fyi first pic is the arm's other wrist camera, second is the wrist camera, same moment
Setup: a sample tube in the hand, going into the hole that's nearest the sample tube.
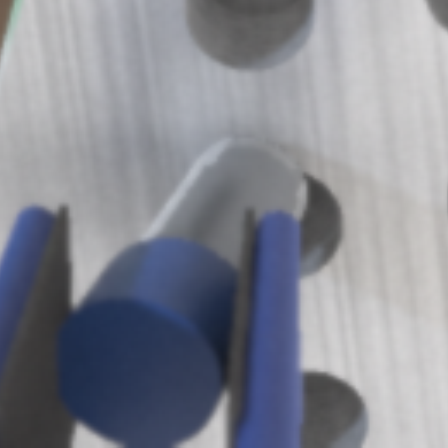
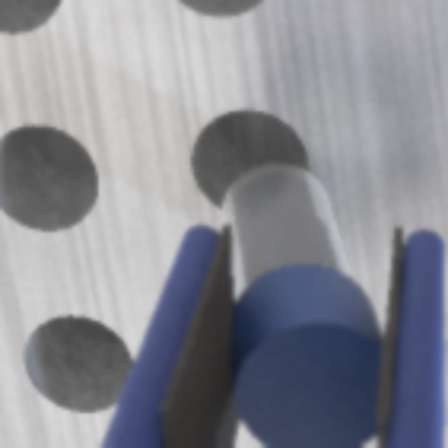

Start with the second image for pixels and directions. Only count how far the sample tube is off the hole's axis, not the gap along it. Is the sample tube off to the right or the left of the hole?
It's off to the right.
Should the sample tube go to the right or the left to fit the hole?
It should go to the left.
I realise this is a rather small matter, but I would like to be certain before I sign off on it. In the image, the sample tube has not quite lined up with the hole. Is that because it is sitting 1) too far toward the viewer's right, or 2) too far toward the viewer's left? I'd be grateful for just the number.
1
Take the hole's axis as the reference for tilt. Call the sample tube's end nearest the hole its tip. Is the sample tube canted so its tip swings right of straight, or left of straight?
Left
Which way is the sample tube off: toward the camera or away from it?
Away from the camera, 4.1 mm.
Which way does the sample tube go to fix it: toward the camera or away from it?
Toward the camera, 4.1 mm.
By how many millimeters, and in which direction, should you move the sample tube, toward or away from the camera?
4.1 mm toward the camera
